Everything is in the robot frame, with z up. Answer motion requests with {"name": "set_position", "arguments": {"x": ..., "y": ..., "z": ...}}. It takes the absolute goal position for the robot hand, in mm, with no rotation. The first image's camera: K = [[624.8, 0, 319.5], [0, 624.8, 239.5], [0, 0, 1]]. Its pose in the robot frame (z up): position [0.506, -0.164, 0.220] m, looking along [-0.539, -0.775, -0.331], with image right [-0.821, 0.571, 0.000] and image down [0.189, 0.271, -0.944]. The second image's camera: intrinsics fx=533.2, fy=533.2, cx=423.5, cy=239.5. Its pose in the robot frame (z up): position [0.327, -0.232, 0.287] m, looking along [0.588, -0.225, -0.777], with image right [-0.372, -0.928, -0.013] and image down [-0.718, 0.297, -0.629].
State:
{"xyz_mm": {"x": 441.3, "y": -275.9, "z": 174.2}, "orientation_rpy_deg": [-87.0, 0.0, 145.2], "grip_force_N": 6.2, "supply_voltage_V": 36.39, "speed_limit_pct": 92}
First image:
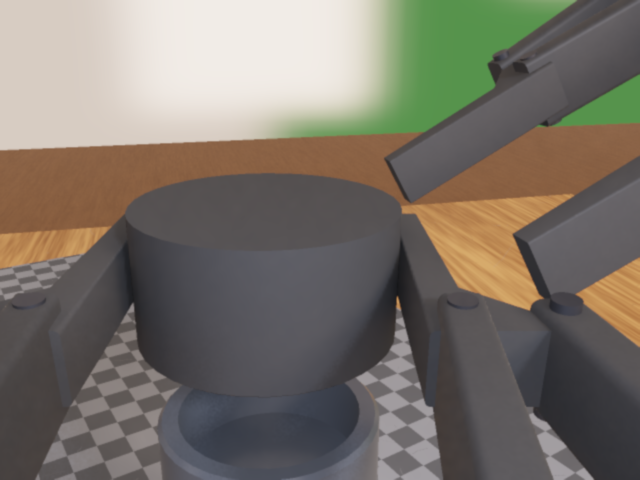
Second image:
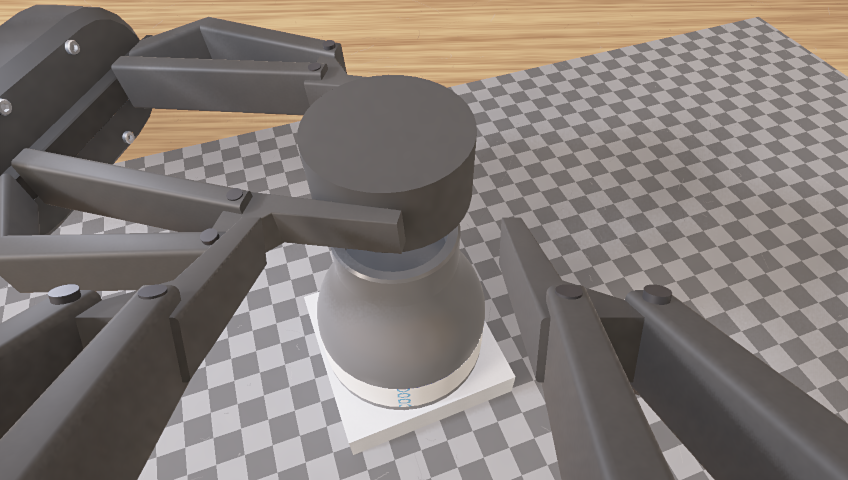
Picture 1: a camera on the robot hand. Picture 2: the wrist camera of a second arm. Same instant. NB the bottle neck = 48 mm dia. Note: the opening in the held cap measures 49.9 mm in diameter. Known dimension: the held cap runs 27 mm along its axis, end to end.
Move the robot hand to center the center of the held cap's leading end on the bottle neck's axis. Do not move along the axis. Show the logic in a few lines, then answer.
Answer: Now at {"x": 441.3, "y": -275.9, "z": 174.2}
Move by {"x": 0.5, "y": 0.4, "z": 0.0}
x: 441.3 + 0.5 = 441.8
y: -275.9 + 0.4 = -275.5
z: 174.2 + 0.0 = 174.2
Answer: {"name": "set_position", "arguments": {"x": 441.8, "y": -275.5, "z": 174.2}}
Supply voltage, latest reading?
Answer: 36.39 V
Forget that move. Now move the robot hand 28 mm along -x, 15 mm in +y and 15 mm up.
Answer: {"name": "set_position", "arguments": {"x": 413.3, "y": -260.9, "z": 189.2}}
